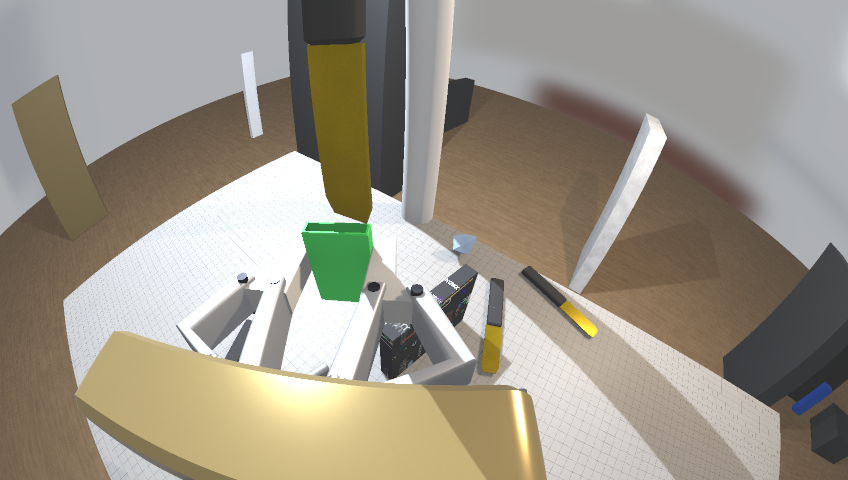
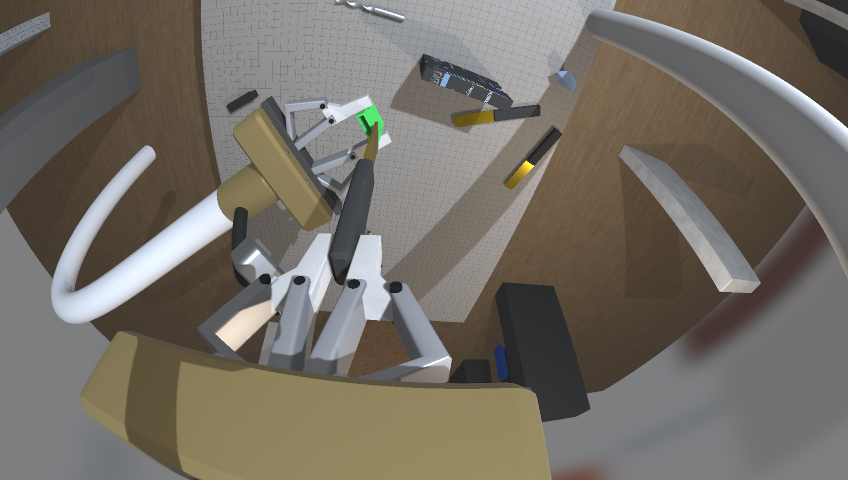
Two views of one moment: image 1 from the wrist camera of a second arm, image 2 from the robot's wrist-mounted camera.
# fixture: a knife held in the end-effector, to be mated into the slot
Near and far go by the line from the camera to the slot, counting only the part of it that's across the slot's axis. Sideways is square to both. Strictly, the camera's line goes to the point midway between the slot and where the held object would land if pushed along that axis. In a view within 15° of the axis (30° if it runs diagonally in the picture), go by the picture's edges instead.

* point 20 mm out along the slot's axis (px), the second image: (364, 138)

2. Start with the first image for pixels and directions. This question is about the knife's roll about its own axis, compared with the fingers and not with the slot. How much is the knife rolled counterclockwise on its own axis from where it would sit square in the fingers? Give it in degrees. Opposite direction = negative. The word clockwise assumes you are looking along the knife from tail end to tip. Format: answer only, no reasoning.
0
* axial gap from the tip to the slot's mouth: 0 mm
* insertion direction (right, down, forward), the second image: [-0.03, -0.68, 0.73]
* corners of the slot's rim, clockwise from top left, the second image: (357, 117), (363, 114), (377, 140), (372, 143)
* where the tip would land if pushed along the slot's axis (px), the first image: (350, 217)
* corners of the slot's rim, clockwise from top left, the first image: (308, 222), (367, 224), (365, 232), (304, 230)
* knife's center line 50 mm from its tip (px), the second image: (370, 158)
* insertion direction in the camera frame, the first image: [-0.04, 0.73, 0.69]

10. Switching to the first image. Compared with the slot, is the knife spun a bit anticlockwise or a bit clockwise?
clockwise
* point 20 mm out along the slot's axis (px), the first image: (328, 185)
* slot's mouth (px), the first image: (335, 227)
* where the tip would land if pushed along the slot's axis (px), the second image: (377, 130)
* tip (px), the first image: (350, 217)
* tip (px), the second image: (377, 131)

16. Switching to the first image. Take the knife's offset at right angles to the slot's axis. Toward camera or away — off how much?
5 mm away from the camera.

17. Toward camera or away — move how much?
5 mm toward the camera.
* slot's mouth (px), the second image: (367, 129)

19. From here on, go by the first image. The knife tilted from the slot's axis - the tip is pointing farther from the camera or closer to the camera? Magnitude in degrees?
0°
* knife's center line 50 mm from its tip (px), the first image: (337, 100)
